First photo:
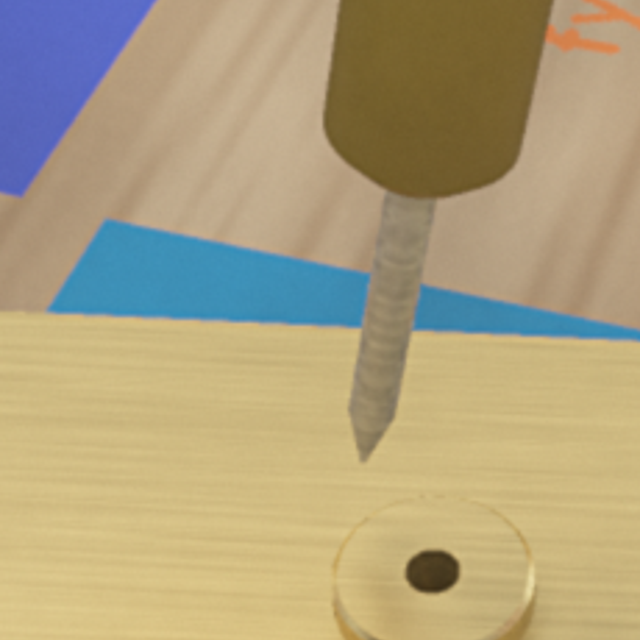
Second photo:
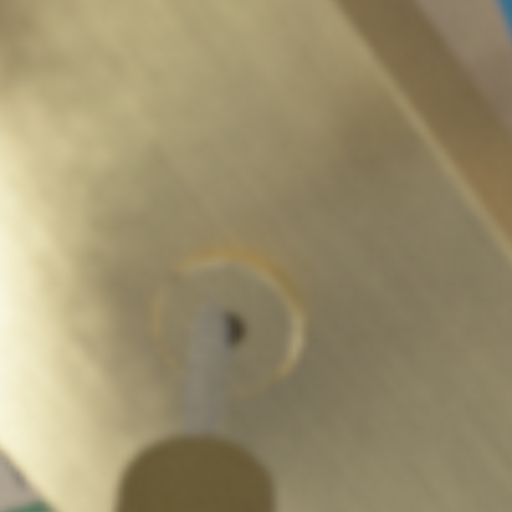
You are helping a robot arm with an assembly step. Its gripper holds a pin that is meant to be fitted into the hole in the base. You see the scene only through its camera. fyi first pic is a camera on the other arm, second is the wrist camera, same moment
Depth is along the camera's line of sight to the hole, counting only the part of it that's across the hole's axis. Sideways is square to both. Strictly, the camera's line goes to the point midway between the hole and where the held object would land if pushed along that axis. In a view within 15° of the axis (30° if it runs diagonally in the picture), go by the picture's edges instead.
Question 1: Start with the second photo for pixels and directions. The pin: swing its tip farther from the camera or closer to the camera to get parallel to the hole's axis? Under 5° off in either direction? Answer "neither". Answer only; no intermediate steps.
neither
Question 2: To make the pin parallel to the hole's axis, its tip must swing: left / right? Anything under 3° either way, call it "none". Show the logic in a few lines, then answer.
Tip at (212, 297)
20 mm back along its center line: (201, 438)
If it were straight, that would be at (151, 416)
The difference has a component of 53.9 px right
At about 13.29 px/mm, that's 53.9 / 13.29 = 4.1 mm
Its tail end leans asin(4.1 / 20) = 12° that way, so its tip points left
Answer: right
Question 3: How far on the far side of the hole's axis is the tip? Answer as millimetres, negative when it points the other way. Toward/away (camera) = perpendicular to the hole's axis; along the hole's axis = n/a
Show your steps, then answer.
The second photo: tip at (212, 297), hole at (225, 329)
The first photo: tip at (363, 461), hole at (432, 571)
Let g be the gap along the axis, d the offset away from the second photo's camera, and s the offset to the right in the second photo
s ≈ -2.2 mm
In the second photo it looks -2.0 mm out along the axis: 0.51 g + 0.86 d + 0.01 s = -2.0
In the first photo it looks 7.5 mm out along the axis: 0.61 g - 0.75 d + 0.26 s = 7.5
Solving: g = 6.0 mm, d = -5.9 mm
Answer: -5.9
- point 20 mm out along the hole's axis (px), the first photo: (418, 366)
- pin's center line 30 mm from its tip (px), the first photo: (429, 93)
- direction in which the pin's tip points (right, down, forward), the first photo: [-0.18, 0.75, 0.64]
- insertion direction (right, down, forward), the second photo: [0.26, -0.50, 0.83]
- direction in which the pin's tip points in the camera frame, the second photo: [0.07, -0.58, 0.81]
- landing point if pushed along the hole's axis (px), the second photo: (228, 266)
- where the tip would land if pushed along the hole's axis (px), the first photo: (369, 519)
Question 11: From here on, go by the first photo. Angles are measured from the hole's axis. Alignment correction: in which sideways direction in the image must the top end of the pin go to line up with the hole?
Left
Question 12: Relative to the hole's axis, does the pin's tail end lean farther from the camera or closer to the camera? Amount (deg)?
farther, 4°
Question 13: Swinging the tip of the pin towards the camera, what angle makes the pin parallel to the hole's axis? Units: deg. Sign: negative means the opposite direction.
-4
